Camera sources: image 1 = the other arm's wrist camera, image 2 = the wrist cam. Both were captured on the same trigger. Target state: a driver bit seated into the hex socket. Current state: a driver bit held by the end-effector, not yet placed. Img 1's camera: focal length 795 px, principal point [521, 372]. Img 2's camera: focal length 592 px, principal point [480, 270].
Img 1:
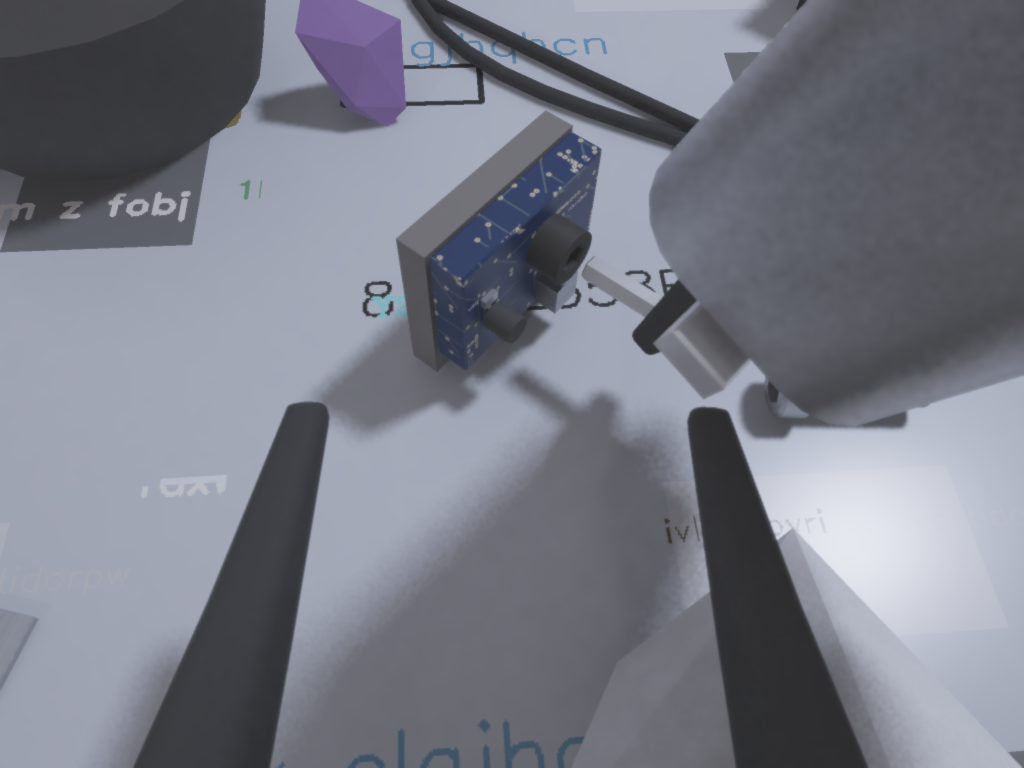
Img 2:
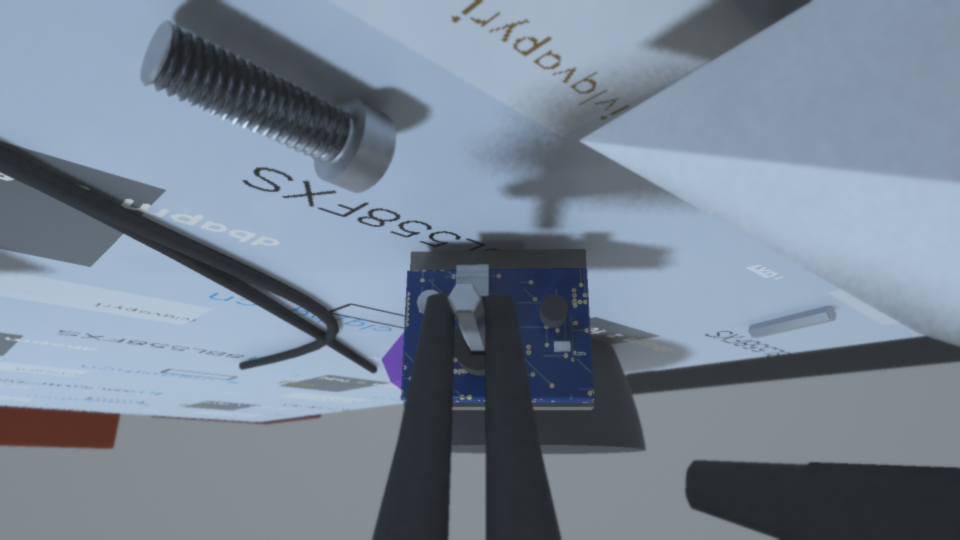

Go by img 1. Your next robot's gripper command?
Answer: It's lined up and straight, so guide it straight in.
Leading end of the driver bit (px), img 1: [588, 266]
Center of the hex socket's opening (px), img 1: [574, 258]
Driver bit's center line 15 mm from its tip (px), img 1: [642, 300]
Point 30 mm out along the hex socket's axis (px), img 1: [683, 326]
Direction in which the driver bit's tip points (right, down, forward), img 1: [-0.78, -0.54, 0.30]
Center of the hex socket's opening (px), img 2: [479, 342]
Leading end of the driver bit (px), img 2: [477, 339]
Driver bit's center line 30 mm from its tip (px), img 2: [467, 307]
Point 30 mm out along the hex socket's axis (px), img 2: [469, 311]
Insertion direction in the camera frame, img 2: [0.07, 0.33, 0.94]
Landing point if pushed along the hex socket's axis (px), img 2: [479, 342]
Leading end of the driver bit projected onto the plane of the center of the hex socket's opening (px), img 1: [574, 258]
